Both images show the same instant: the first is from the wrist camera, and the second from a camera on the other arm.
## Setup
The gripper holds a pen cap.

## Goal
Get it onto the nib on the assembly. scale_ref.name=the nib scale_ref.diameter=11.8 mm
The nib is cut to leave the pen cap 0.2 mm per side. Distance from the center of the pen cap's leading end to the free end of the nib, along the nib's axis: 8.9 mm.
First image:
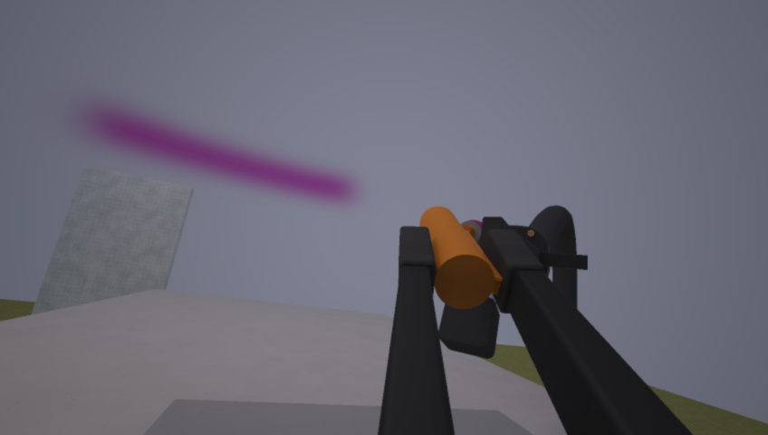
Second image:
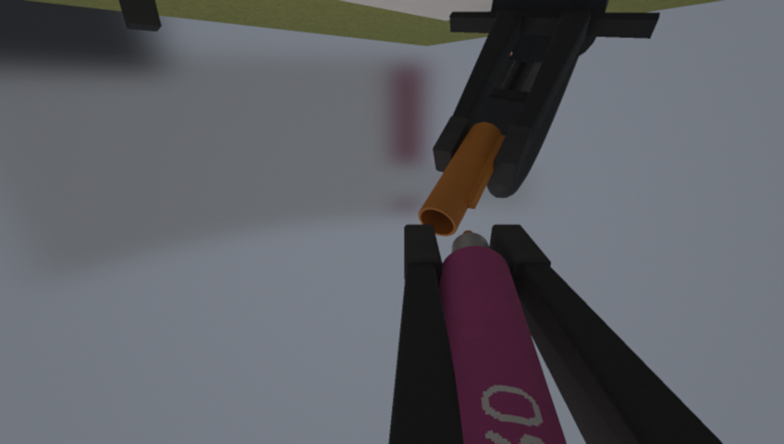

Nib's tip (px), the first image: (465, 229)
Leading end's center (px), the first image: (437, 223)
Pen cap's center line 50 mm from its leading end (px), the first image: (462, 277)
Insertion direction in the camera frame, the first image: [0.36, 0.20, 0.91]
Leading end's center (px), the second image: (436, 222)
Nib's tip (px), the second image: (468, 235)
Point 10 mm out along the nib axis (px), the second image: (466, 222)
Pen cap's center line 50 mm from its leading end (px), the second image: (483, 140)
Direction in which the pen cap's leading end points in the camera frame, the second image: [-0.47, 0.71, -0.53]
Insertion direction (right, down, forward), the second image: [-0.14, 0.42, -0.90]
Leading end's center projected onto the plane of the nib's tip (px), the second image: (436, 233)
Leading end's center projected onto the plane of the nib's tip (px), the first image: (442, 227)
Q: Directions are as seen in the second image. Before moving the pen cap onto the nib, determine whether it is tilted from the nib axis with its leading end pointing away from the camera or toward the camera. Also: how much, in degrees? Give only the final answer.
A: Away, 24°
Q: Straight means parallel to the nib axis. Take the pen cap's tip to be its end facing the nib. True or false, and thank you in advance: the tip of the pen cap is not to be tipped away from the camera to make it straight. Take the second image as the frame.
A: True
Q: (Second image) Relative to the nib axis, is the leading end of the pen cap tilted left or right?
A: Left
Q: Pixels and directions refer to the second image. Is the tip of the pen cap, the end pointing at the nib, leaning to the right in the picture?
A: No
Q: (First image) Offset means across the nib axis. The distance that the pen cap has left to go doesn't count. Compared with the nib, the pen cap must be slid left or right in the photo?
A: Right
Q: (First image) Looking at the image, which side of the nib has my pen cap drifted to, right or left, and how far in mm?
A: Left, 10.0 mm
